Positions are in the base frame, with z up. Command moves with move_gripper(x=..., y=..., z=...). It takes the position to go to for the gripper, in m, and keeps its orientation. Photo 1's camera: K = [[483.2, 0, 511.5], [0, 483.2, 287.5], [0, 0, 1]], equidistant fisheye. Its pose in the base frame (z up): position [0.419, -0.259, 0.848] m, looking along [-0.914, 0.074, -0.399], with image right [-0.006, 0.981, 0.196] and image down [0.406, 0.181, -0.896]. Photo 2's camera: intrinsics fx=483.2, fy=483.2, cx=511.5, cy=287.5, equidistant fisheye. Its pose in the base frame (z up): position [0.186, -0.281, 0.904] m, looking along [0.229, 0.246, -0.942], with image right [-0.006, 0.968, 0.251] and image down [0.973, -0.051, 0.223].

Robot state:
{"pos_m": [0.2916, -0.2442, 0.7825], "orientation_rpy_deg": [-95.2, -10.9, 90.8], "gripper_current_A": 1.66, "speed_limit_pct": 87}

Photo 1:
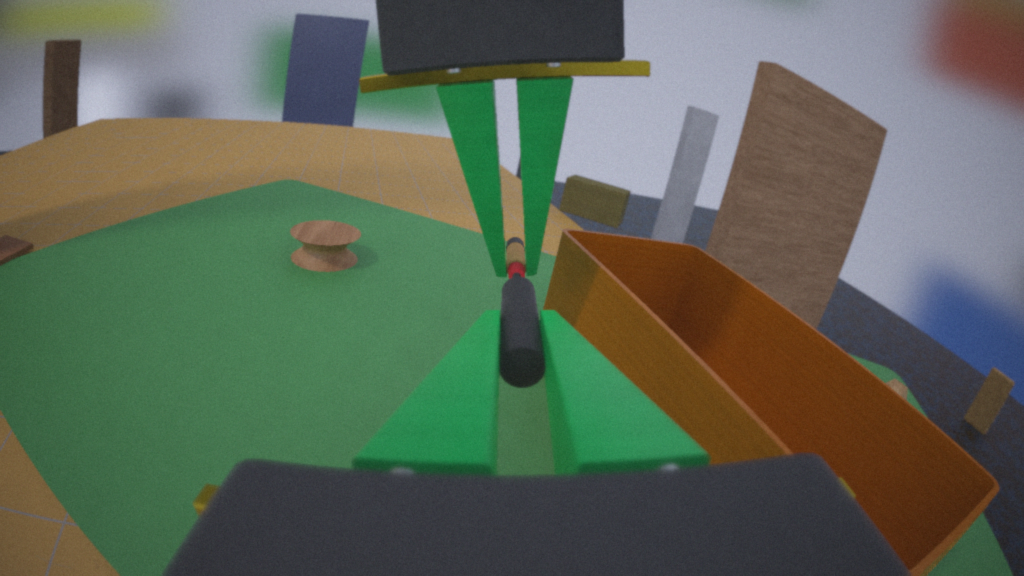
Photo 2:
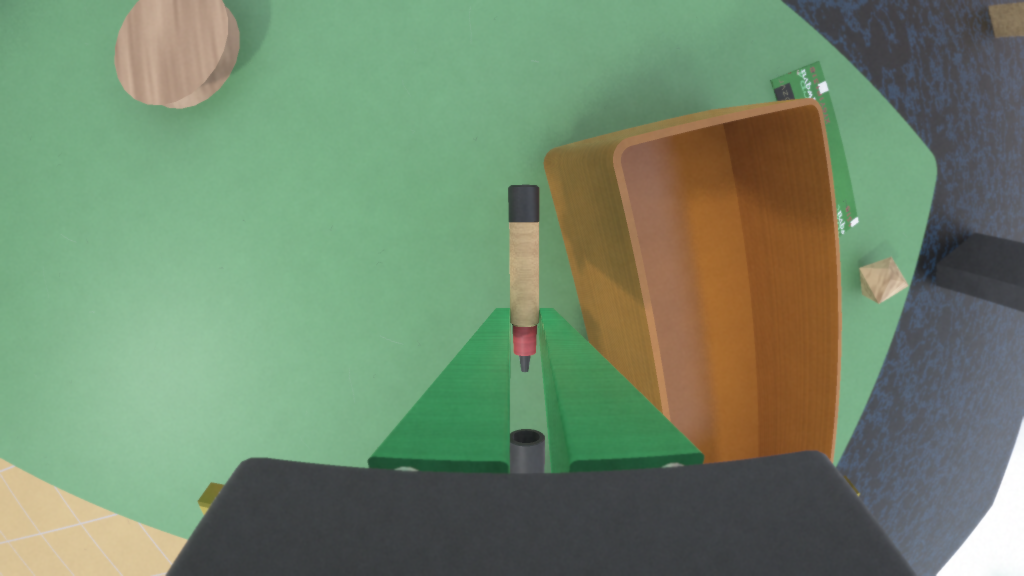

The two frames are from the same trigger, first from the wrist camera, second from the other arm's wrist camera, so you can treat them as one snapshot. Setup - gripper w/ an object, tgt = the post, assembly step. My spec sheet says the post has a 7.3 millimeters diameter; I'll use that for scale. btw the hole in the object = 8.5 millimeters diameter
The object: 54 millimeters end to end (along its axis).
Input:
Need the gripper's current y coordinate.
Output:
-0.2442
